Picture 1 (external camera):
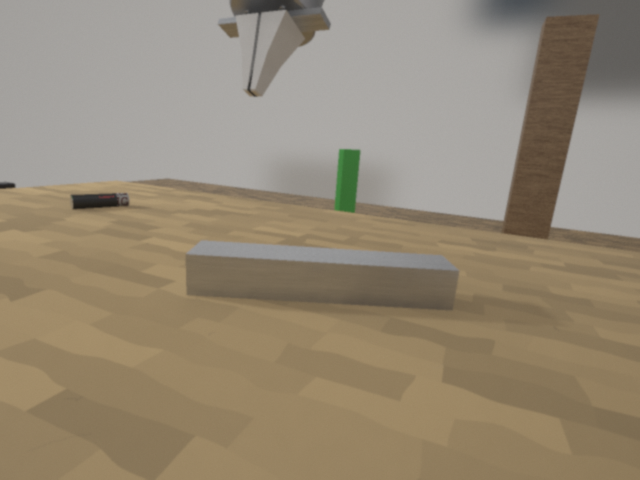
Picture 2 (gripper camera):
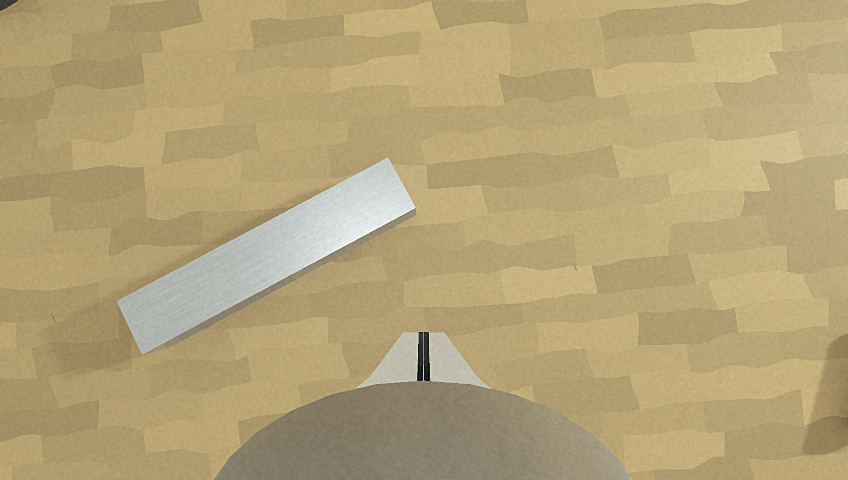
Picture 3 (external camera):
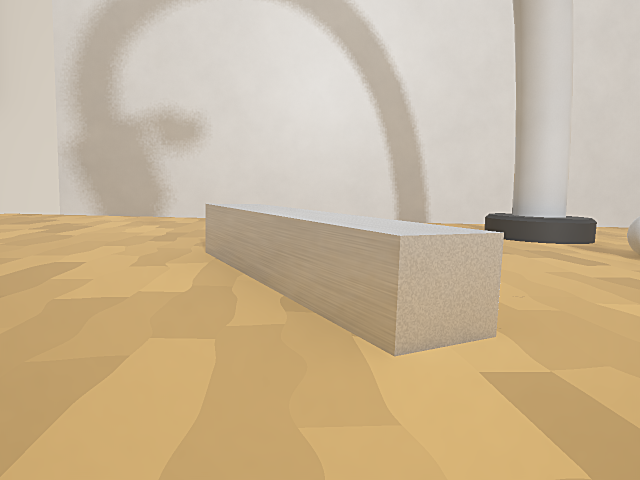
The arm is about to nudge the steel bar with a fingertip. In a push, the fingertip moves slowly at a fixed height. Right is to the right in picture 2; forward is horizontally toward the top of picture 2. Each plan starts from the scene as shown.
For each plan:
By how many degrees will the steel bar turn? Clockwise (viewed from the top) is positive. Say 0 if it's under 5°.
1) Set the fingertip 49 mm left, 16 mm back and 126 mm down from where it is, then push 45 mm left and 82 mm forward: -32
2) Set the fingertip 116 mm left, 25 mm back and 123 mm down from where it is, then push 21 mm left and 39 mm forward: 15
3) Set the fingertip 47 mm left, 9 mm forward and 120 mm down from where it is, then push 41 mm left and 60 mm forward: -32
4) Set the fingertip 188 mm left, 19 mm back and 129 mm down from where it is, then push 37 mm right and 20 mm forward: 0
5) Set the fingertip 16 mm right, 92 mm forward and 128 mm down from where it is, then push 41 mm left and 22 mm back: 0
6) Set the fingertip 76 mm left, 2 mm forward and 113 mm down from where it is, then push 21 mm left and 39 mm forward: 20
